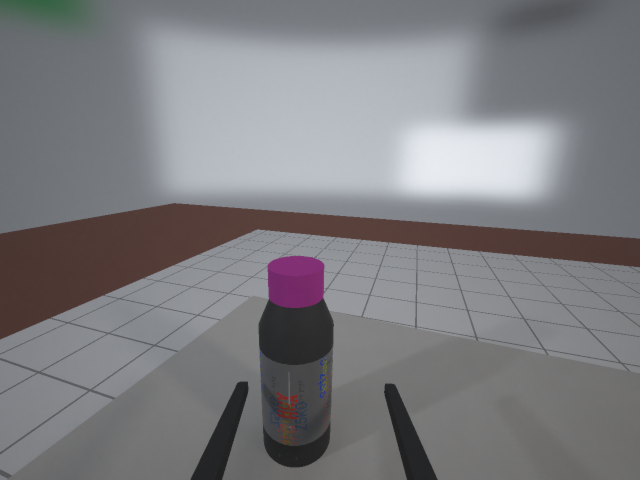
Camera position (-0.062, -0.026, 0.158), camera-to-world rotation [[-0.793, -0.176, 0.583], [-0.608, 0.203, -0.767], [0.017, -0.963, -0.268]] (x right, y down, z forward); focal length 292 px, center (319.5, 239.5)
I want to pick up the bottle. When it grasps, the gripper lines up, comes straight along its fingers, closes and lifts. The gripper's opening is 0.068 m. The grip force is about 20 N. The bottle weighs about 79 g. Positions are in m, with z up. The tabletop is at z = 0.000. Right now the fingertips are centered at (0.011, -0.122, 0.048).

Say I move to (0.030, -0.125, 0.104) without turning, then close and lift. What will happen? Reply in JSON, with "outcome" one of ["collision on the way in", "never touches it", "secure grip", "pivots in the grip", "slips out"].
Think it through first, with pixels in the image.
Open fingertips: (222, 270) and (360, 272)
Their height above the table: 0.104 m
Way in: clear.
The fingers overlap it by 0.012 m from their tips.
Width at the pads: 0.026 m
Once gripped, the pads press on it about 10° from head-on.
Weight: about 79 g
Center of mass: (296, 365)
The pads can hold that.
Answer: {"outcome": "secure grip"}

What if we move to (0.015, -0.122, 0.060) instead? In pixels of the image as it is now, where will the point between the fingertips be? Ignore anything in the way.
(310, 362)

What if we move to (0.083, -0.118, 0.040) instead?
(224, 347)

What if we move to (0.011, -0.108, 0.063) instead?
(297, 377)

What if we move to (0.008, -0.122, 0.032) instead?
(321, 416)

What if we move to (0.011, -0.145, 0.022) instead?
(340, 400)

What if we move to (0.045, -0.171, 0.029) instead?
(321, 345)
